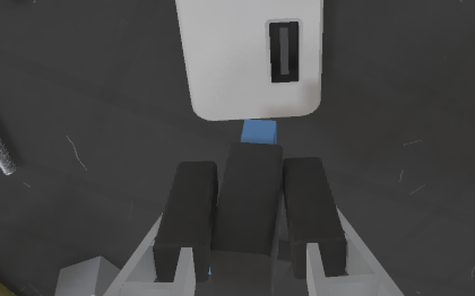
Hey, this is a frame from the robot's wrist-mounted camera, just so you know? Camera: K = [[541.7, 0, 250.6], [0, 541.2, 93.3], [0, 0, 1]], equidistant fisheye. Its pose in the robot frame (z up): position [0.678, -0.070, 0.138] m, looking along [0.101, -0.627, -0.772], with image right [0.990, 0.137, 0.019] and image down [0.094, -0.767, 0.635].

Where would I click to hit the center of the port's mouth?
(284,53)
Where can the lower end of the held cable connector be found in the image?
(261,149)
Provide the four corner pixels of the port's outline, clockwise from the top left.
(268,22), (298,21), (299,81), (271,83)
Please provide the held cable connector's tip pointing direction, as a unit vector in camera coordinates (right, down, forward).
[0.12, -0.64, 0.76]
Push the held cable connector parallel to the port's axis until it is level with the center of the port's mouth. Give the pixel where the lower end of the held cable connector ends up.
(257,71)
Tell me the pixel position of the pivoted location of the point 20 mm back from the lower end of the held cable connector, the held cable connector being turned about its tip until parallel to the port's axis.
(264,213)
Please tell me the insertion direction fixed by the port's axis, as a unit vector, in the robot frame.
[0.00, 0.00, -1.00]
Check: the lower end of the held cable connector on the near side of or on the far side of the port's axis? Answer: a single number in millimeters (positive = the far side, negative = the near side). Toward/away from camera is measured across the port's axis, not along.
+6
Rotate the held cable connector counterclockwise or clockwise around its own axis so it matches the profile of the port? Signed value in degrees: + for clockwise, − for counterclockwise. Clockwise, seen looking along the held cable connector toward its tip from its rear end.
-1
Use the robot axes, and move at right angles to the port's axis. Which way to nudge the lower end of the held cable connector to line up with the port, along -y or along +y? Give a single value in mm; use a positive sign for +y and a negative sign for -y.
+7
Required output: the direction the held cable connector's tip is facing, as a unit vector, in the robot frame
[0.14, 0.03, -0.99]
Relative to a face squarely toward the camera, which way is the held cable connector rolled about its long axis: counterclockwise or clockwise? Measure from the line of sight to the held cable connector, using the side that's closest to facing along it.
Counterclockwise
